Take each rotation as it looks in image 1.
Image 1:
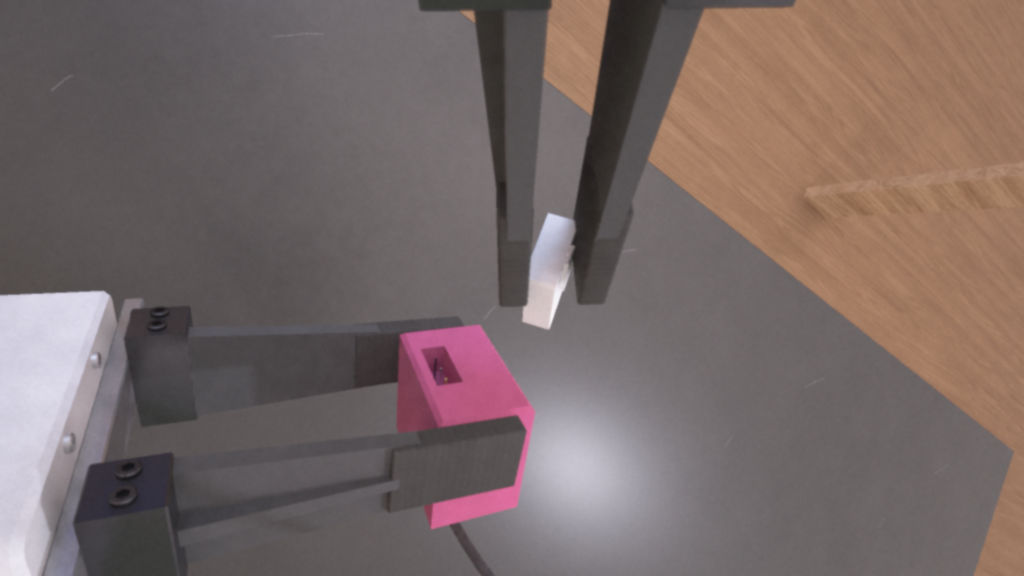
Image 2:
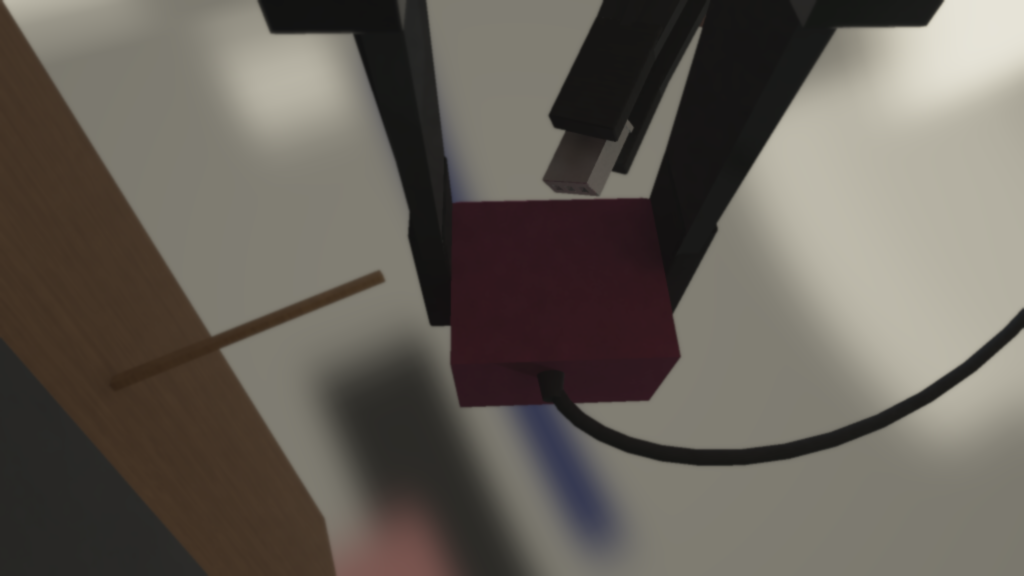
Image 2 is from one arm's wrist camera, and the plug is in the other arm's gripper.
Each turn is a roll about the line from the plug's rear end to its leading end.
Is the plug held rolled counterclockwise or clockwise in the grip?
Clockwise
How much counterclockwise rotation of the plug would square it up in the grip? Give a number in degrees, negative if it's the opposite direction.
21
